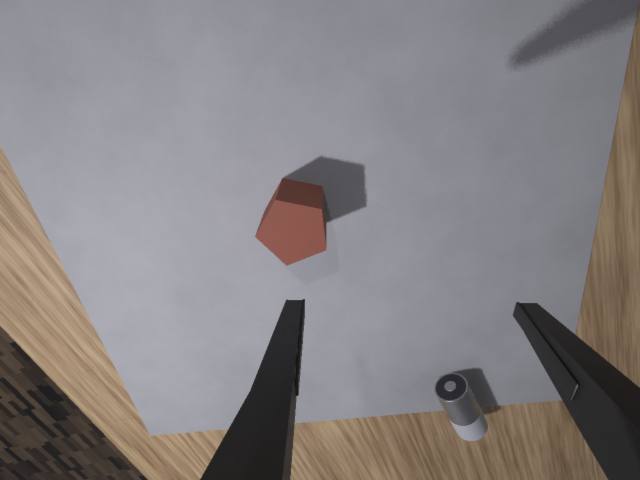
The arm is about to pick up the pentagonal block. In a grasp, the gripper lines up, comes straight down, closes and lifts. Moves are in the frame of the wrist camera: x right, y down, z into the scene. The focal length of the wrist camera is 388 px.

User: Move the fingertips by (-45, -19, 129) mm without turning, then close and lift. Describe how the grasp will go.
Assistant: It slips out as the fingers close.
